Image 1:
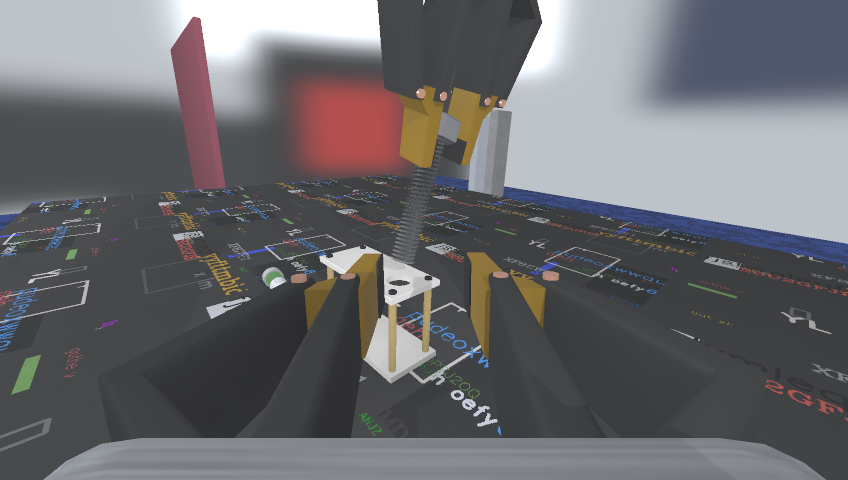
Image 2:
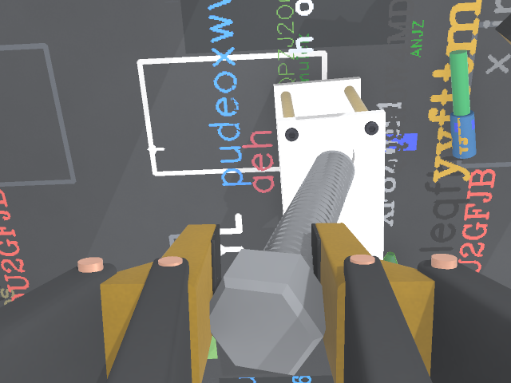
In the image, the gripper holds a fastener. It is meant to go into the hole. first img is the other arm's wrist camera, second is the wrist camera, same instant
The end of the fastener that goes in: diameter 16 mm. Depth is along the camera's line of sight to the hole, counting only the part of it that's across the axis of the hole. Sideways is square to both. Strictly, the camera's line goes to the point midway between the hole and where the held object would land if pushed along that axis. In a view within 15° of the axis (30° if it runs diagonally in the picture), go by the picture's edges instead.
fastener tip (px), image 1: (402, 260)
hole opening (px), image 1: (399, 279)
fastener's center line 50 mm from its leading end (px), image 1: (421, 185)
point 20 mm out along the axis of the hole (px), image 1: (399, 251)
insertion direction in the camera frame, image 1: [-0.03, 0.95, 0.30]
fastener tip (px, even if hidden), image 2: (334, 169)
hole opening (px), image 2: (333, 157)
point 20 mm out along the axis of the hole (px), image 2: (340, 178)
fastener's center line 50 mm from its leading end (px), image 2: (303, 234)
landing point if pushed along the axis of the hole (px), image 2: (329, 155)
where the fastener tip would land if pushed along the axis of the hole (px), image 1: (401, 279)
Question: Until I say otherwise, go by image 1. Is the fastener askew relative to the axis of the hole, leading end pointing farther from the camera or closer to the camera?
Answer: closer
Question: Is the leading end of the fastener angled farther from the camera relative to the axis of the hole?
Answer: no
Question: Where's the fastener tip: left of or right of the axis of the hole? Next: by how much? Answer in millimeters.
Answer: right, 2 mm
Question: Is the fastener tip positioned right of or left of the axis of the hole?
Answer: right
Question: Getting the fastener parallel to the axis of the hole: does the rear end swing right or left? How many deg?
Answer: left, 13°
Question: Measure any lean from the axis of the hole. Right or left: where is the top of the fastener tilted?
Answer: right
